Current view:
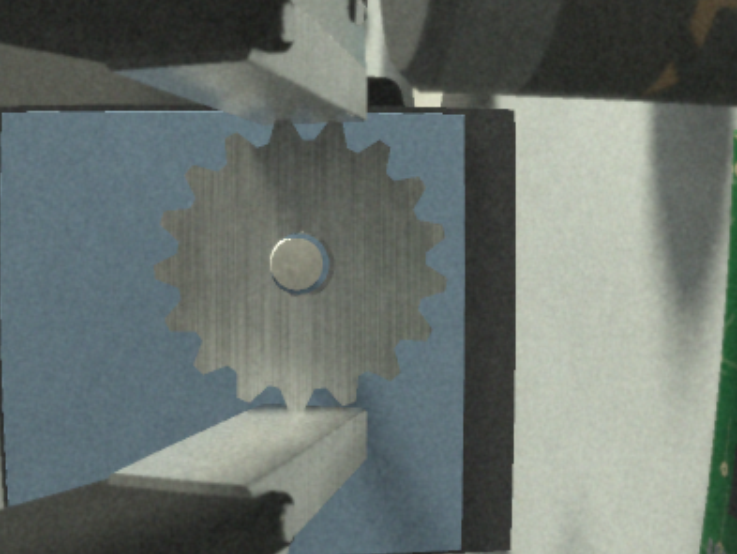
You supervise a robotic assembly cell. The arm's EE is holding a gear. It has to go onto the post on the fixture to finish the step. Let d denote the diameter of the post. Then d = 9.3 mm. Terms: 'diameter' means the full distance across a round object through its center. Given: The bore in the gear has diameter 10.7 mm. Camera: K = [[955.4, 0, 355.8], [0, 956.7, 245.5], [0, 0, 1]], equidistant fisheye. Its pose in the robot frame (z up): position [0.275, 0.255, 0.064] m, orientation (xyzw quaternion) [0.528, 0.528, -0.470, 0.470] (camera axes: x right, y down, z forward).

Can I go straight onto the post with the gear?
Yes. It's lined up and straight, so push it straight on.
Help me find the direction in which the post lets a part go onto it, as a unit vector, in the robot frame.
[0.00, -1.00, 0.00]
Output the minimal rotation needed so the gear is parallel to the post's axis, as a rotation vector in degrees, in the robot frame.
[0, 0, 0]
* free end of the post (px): (296, 264)
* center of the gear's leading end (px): (298, 263)
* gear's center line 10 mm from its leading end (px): (302, 264)
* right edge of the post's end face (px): (322, 263)
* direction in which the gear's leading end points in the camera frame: [-0.12, 0.00, 0.99]
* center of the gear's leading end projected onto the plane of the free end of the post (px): (296, 263)
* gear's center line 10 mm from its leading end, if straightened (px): (302, 265)
